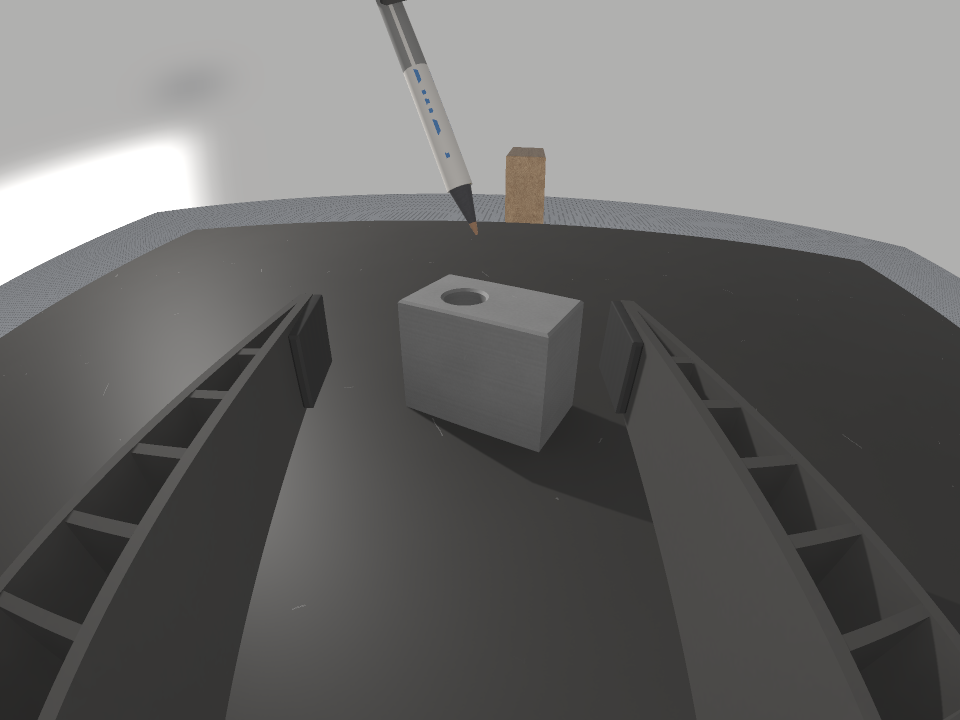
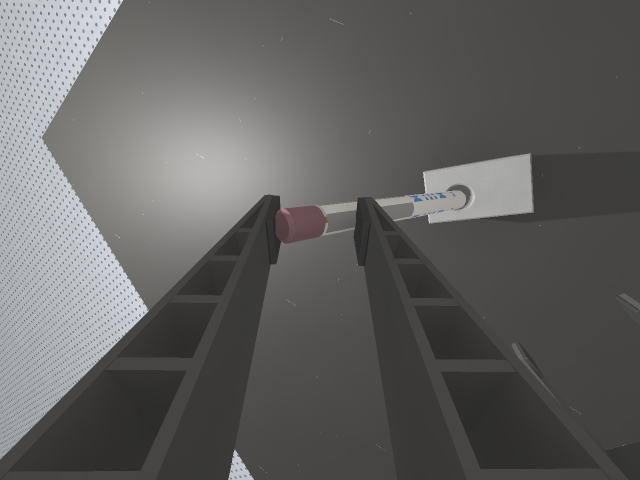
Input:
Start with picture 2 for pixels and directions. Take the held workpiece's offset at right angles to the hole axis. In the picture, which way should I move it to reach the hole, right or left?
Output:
left

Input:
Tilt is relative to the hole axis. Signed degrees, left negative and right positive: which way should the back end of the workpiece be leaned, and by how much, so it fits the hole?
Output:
+27°

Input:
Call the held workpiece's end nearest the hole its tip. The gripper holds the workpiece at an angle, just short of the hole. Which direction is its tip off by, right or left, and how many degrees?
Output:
Right, 27 degrees

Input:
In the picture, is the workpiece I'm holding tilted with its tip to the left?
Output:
No

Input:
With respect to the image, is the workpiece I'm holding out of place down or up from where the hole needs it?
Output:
up

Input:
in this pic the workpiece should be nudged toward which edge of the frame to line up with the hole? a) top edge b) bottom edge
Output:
b
